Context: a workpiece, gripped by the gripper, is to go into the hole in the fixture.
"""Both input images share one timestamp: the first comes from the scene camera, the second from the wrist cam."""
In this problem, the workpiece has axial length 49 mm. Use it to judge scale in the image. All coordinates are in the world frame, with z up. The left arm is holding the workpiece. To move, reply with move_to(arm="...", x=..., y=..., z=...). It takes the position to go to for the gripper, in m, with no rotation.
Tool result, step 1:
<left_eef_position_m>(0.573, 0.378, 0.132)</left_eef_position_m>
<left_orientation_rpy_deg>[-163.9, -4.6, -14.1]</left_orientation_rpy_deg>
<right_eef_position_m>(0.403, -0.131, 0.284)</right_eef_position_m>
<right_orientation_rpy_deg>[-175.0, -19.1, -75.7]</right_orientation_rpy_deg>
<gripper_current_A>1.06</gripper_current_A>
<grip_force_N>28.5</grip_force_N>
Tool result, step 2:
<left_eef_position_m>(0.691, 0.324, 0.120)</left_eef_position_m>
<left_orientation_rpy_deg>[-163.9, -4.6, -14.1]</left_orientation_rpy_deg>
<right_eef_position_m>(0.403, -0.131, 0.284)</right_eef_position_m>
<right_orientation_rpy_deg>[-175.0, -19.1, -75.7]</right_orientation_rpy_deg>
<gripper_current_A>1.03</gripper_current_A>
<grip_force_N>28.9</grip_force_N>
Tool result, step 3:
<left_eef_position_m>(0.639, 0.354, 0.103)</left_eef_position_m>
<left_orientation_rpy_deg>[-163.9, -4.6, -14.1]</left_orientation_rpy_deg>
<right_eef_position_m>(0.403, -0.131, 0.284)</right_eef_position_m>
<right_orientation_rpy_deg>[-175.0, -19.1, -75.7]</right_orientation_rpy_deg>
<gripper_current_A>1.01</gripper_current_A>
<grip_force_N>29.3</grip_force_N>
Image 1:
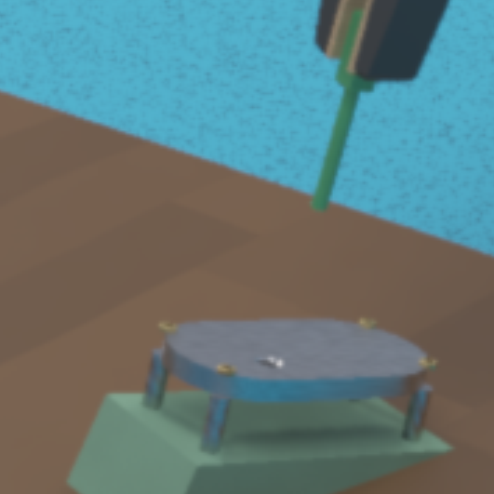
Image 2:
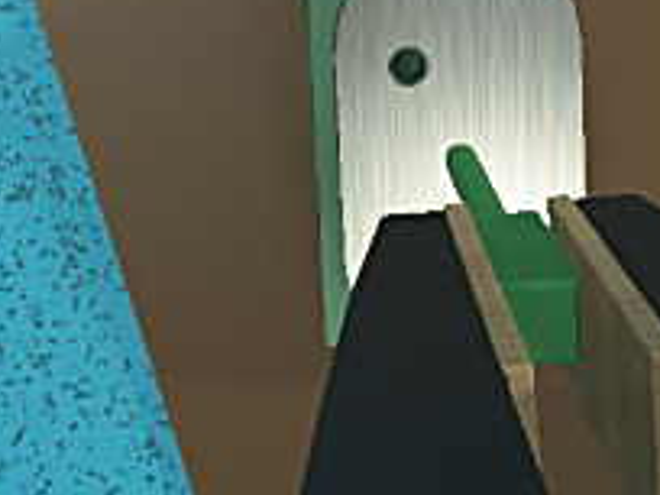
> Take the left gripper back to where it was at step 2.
move_to(arm="left", x=0.691, y=0.324, z=0.120)
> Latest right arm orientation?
[-175.0, -19.1, -75.7]
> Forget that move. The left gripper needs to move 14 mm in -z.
move_to(arm="left", x=0.639, y=0.354, z=0.089)
